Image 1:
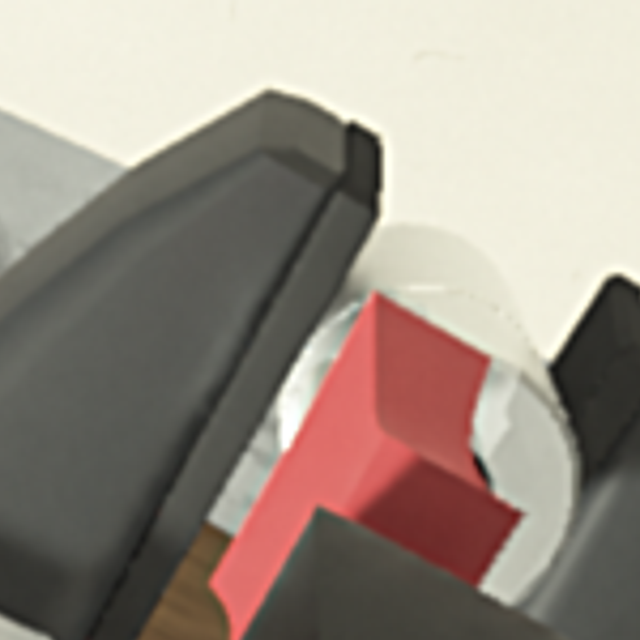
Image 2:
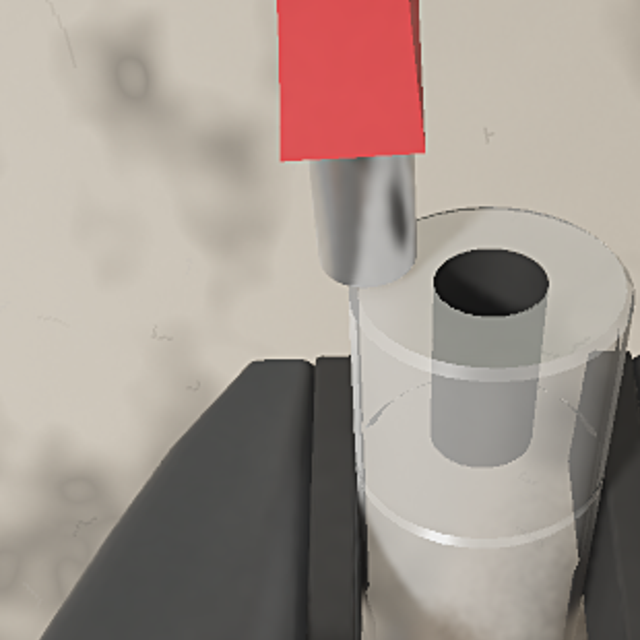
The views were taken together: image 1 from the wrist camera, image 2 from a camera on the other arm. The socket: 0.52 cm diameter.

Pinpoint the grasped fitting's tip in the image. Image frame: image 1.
[345, 407]
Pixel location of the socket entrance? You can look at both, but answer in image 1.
[434, 497]
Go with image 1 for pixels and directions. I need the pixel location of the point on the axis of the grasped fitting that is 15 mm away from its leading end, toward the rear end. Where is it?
[348, 524]
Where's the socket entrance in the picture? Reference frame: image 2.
[491, 281]
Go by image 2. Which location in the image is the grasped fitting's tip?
[368, 258]
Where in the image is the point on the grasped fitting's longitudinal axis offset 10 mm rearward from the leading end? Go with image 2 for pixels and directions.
[353, 40]
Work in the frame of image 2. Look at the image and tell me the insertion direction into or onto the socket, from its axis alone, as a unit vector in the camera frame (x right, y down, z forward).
[0.04, 0.63, 0.78]
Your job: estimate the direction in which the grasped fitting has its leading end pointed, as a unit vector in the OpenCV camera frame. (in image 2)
[0.07, 0.61, 0.79]
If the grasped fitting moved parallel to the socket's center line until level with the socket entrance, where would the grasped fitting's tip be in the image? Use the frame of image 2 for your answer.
[368, 262]
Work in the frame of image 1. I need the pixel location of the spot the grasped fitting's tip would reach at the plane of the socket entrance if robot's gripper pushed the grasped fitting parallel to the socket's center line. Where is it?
[345, 405]
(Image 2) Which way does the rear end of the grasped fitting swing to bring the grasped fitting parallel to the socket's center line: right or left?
Right
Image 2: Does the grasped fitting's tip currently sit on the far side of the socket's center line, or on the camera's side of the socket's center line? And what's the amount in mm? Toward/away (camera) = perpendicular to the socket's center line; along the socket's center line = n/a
1.4 mm to the far side
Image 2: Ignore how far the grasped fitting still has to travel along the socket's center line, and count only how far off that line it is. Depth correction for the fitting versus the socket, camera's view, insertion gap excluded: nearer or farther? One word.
nearer
